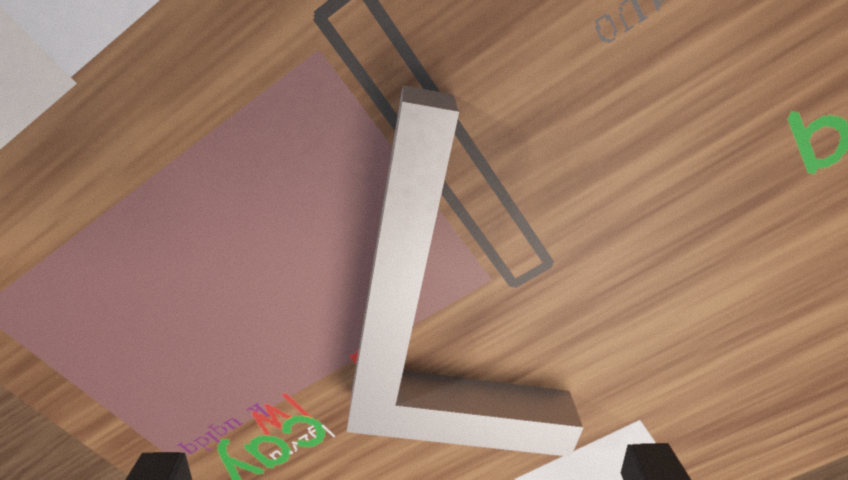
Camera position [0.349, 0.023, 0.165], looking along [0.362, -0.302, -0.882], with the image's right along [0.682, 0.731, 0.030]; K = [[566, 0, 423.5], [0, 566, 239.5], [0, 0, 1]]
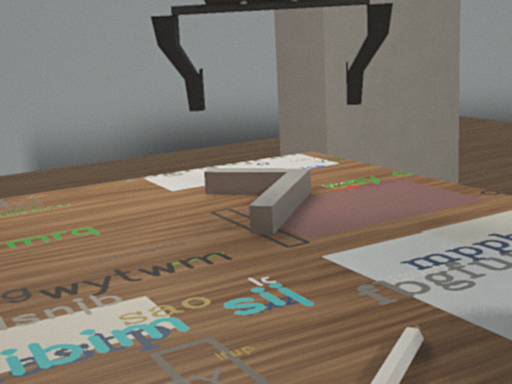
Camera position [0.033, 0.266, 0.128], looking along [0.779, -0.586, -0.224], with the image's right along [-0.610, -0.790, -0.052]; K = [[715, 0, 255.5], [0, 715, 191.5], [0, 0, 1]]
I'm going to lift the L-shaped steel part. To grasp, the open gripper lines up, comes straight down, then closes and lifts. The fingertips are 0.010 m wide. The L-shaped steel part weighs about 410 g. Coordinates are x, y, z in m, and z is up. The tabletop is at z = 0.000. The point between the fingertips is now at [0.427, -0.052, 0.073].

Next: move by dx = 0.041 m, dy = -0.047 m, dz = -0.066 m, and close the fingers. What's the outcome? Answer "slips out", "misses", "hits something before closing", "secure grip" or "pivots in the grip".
hits something before closing
